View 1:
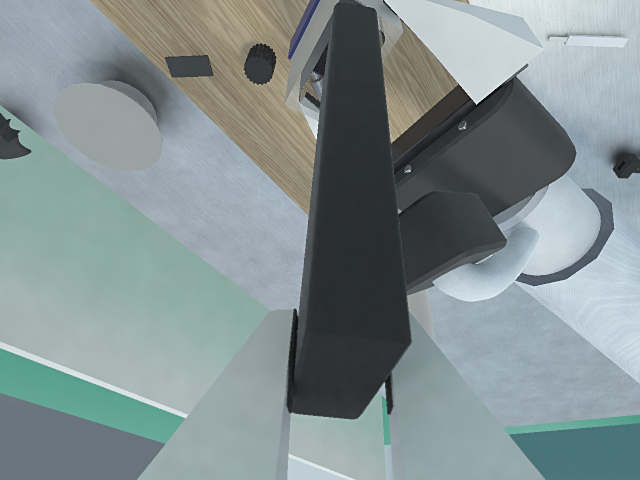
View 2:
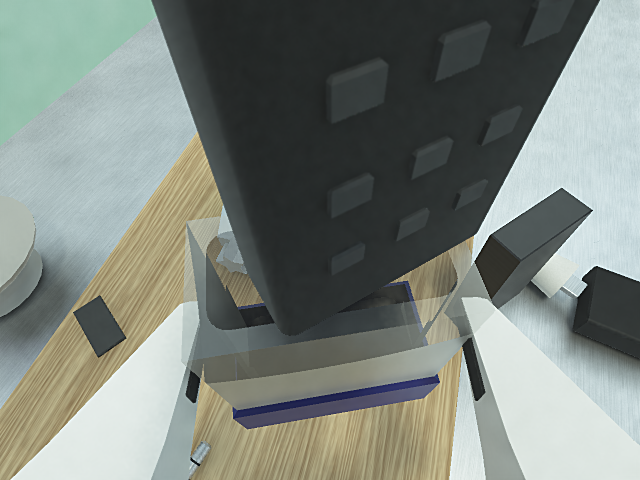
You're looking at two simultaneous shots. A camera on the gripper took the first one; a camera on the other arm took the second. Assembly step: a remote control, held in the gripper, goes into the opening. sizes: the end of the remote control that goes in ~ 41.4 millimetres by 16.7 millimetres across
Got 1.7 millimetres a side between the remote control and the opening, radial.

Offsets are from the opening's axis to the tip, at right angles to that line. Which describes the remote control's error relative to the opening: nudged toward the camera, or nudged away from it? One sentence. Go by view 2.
It's nudged away from the camera.
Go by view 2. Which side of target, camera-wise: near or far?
Far.
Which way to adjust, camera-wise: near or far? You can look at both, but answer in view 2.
Near.
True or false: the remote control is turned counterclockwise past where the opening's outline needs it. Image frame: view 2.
True
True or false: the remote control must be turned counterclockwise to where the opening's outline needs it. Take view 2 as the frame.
False
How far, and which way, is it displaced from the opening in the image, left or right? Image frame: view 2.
6.5 mm right
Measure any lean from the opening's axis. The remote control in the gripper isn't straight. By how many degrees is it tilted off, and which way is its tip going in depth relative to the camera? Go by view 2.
2°, tip toward the camera
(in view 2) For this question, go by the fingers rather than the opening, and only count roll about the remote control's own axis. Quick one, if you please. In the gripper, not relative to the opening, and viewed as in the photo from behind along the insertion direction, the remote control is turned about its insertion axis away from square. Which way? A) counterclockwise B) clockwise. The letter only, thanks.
B
